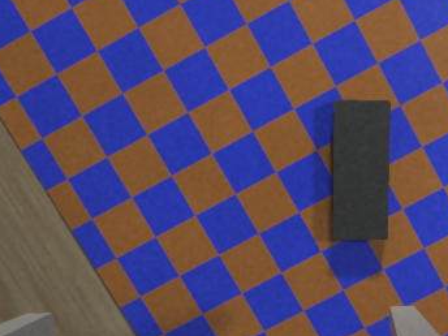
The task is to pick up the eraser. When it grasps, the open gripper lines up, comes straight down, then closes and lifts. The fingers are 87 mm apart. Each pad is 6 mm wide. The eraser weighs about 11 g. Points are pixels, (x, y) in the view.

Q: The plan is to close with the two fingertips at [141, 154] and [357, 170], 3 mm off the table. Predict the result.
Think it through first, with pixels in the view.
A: Way in: a finger hits the eraser at [357, 168].
Answer: A finger hits the eraser on the way in.
